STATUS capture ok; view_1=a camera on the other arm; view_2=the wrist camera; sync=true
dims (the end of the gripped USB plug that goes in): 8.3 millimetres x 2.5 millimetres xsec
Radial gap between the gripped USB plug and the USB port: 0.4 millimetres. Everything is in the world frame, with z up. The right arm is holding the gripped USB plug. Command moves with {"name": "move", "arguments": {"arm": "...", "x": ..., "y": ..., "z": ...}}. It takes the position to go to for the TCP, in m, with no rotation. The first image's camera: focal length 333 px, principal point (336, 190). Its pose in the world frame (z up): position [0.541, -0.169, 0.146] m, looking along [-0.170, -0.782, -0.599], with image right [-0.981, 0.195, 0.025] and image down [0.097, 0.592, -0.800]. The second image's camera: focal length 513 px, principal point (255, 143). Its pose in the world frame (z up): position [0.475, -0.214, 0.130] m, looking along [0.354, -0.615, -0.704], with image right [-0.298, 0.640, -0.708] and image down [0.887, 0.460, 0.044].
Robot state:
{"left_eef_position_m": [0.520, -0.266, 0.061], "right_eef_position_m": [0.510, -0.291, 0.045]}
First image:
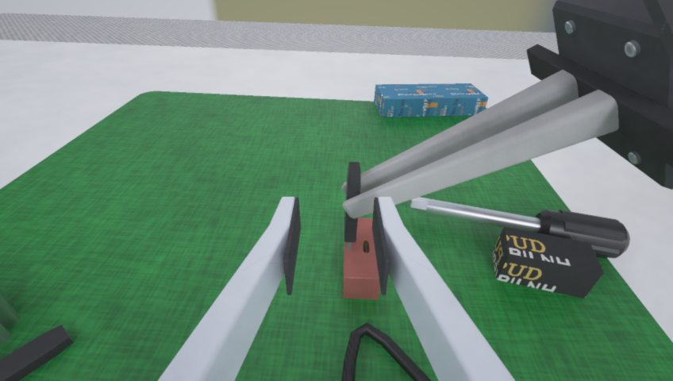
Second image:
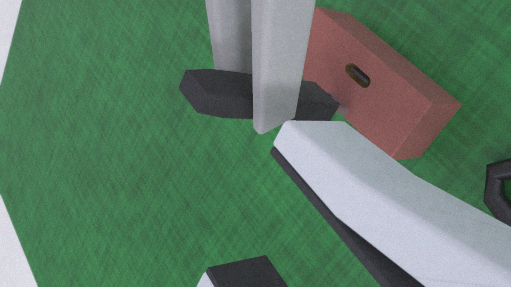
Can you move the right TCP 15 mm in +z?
{"name": "move", "arguments": {"arm": "right", "x": 0.510, "y": -0.291, "z": 0.060}}
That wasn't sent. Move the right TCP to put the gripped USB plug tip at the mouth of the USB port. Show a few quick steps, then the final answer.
Now at [0.510, -0.291, 0.045]
Move by [-0.009, 0.002, 0.000]
x: 0.510 - 0.009 = 0.501
y: -0.291 + 0.002 = -0.289
z: 0.045 + 0.000 = 0.045
Answer: {"name": "move", "arguments": {"arm": "right", "x": 0.501, "y": -0.289, "z": 0.045}}
